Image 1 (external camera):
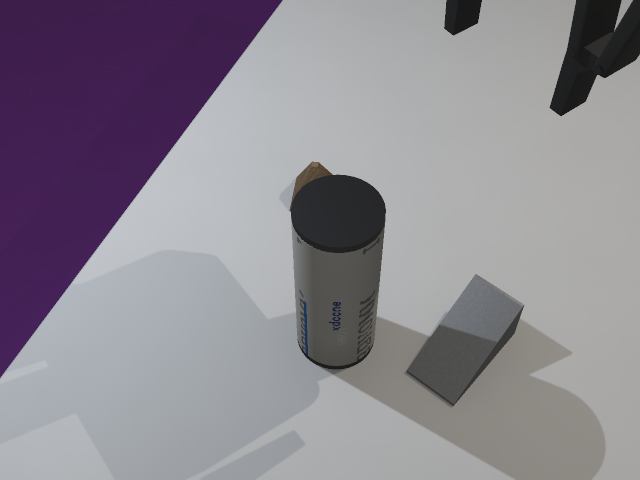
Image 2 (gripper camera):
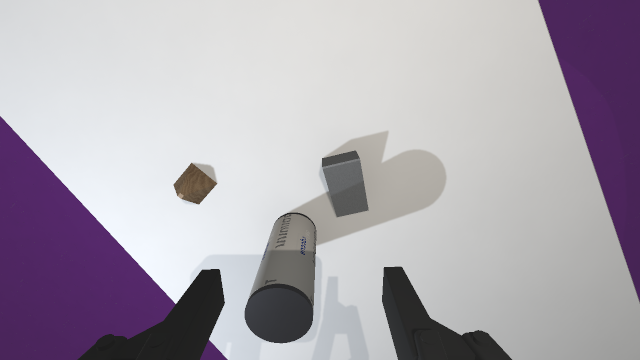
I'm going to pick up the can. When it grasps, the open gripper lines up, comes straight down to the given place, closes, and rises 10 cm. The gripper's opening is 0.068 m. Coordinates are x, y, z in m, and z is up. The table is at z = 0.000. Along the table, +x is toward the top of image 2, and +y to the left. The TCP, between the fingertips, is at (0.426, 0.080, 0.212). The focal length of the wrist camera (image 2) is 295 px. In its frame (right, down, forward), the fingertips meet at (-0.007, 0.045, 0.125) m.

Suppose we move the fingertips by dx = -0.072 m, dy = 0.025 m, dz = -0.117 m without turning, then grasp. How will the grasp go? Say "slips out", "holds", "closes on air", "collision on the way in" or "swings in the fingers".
holds

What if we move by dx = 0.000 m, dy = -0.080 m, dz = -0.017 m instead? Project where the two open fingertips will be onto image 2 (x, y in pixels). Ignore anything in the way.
(401, 264) and (545, 262)
